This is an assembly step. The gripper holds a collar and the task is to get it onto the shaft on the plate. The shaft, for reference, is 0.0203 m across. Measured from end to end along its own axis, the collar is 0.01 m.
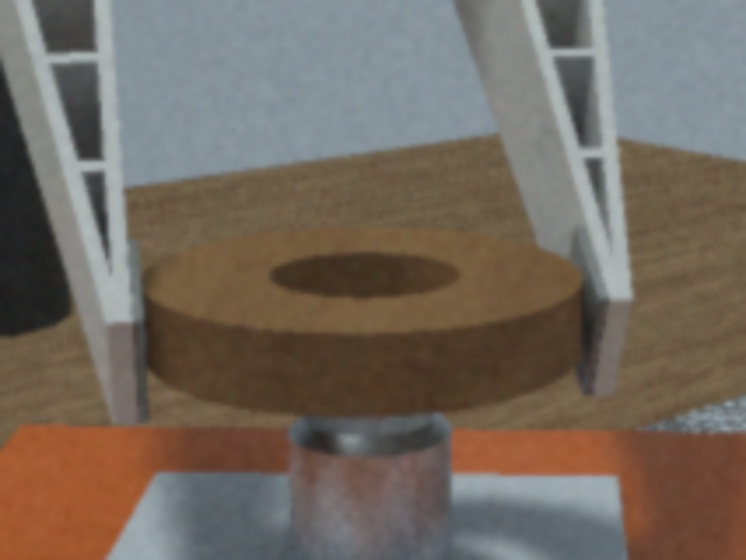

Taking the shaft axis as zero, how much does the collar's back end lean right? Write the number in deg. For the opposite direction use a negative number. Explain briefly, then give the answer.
Leading end at (366, 351)
10 mm back along its center line: (364, 272)
If it were straight, that would be at (364, 272)
The difference has a component of 0.1 px right
At about 8.28 px/mm, that's 0.1 / 8.28 = 0.0 mm
Its back end leans asin(0.0 / 10) = 0° that way
So: 0

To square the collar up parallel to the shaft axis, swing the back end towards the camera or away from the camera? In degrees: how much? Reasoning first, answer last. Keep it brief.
If it were straight, the collar would be seen about 74° from end-on
It's seen about 74° from end-on
Its back end leans 74 - 74 = 0°
So: 0 degrees

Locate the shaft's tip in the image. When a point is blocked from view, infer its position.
(370, 415)

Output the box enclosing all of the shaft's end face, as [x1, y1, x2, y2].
[304, 395, 435, 436]

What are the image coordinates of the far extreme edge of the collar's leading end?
(365, 296)

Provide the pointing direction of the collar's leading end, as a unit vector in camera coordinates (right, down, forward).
[-0.03, 0.95, 0.31]

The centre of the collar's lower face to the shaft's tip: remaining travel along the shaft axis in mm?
8.0 mm

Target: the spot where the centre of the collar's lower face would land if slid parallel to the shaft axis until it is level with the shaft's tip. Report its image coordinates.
(367, 412)
